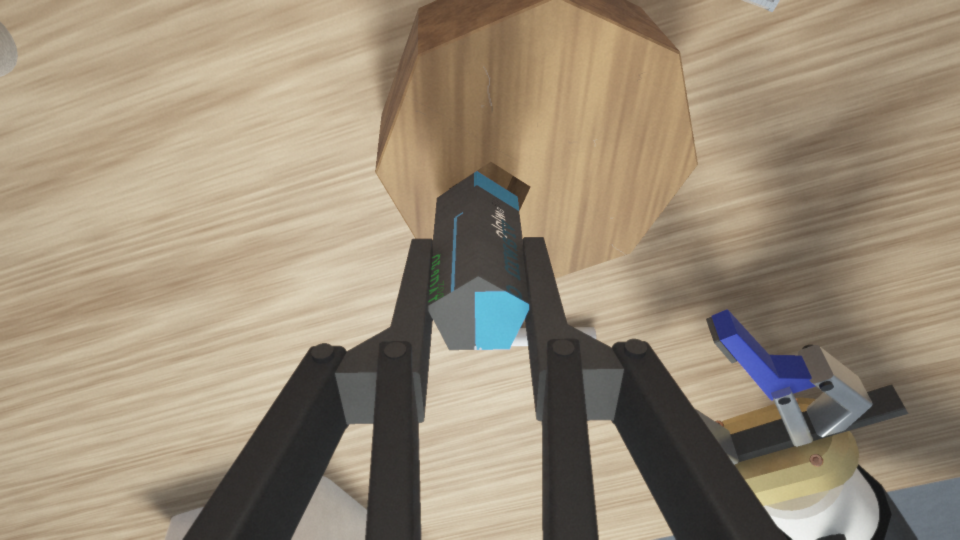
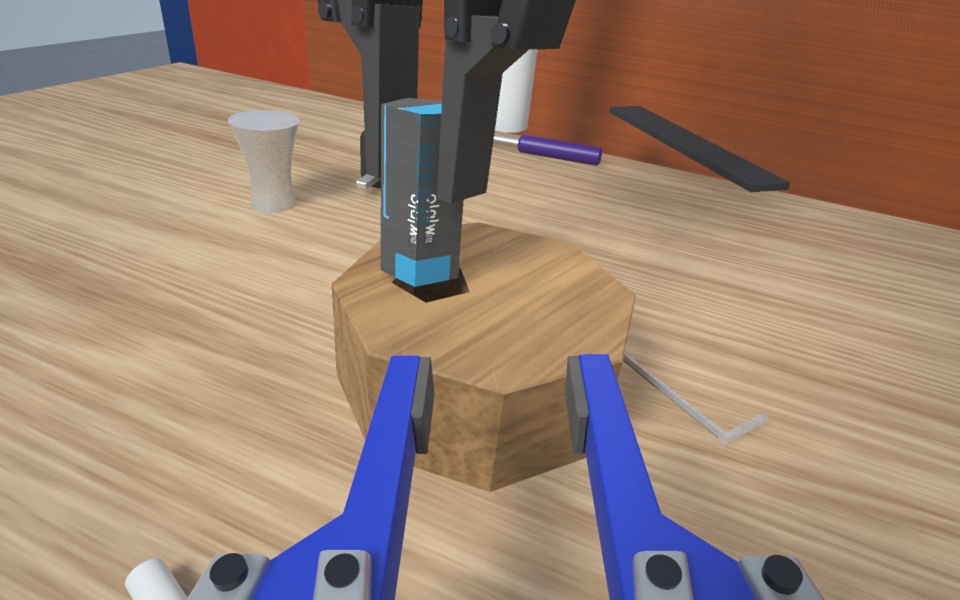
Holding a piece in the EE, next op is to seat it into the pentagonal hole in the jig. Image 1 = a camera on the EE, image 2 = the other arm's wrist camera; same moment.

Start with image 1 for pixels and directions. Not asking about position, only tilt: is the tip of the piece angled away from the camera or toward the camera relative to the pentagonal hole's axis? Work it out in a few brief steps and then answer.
If it were straight, the piece would be seen about 35° from end-on
It's seen about 31° from end-on
Its tail end leans 35 - 31 = 4° toward the camera, so its tip points away from the camera
Answer: away

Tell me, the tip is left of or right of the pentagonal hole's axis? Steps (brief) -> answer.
Tip at (477, 208), pentagonal hole at (489, 198)
Gap along the axis ≈ 3.2 mm
Pushed straight in, it lands at (476, 202)
Its miss has a component of 13.5 px left
Scale that way ≈ 3.08 px/mm
Offset = 13.5 / 3.08 = 4.4 mm
Answer: left

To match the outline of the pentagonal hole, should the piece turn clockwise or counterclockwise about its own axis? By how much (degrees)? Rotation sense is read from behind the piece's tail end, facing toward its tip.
clockwise, 1°

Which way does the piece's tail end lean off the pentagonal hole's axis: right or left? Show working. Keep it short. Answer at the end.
Tip at (477, 208)
50 mm back along its center line: (478, 311)
If it were straight, that would be at (491, 321)
The difference has a component of 10.9 px left
At about 3.92 px/mm, that's 10.9 / 3.92 = 2.8 mm
Its tail end leans asin(2.8 / 50) = 3° that way, so its tip points right
Answer: left

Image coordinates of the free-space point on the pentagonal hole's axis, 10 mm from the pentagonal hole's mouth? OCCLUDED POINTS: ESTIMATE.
(492, 217)

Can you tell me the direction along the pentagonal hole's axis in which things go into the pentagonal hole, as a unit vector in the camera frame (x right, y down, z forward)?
[-0.08, -0.66, 0.75]

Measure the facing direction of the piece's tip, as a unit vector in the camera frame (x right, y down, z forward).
[-0.01, -0.61, 0.79]

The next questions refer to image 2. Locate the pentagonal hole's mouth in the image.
(432, 280)

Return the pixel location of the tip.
(421, 269)

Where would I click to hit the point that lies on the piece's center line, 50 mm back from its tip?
(427, 115)

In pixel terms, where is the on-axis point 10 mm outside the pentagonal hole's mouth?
(433, 254)

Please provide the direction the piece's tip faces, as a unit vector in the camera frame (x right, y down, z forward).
[-0.08, 0.88, 0.46]

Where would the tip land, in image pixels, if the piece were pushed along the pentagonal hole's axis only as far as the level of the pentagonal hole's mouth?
(420, 277)

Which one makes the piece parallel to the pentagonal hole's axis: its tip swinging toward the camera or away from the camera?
away

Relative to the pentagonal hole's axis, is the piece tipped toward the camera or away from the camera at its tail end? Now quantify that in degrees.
away, 5°

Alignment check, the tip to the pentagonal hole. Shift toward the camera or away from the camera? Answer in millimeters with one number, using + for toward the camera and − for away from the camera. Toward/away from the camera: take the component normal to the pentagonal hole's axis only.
1.9

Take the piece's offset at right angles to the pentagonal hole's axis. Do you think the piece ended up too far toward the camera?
No
